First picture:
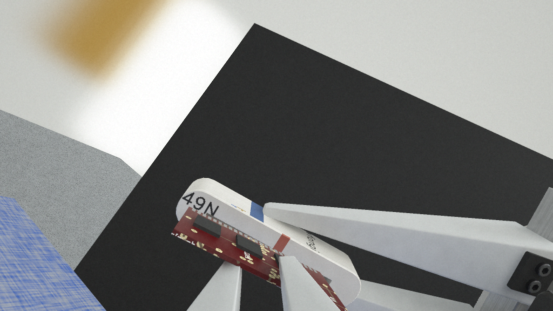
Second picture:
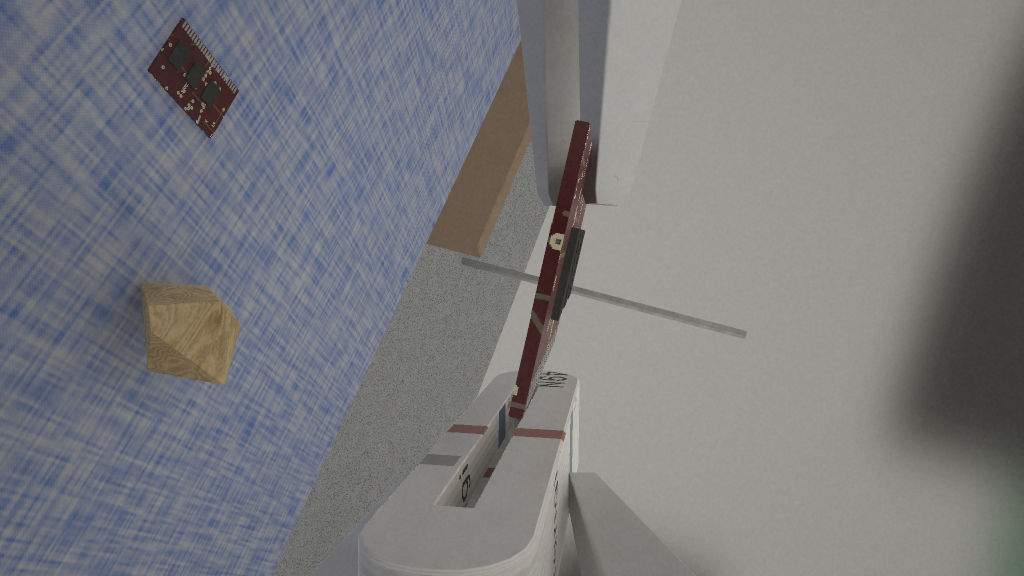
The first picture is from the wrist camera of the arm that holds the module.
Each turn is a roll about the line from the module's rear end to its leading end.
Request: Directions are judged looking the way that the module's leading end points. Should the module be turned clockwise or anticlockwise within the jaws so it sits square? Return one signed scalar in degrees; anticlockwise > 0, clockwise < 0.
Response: 30
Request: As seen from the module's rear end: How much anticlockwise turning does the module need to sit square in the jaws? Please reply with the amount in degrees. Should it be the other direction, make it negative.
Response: 30
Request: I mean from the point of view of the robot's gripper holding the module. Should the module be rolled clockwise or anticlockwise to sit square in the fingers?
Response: Anticlockwise
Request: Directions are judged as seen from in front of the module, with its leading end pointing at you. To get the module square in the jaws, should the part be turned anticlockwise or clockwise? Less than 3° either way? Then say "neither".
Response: Clockwise
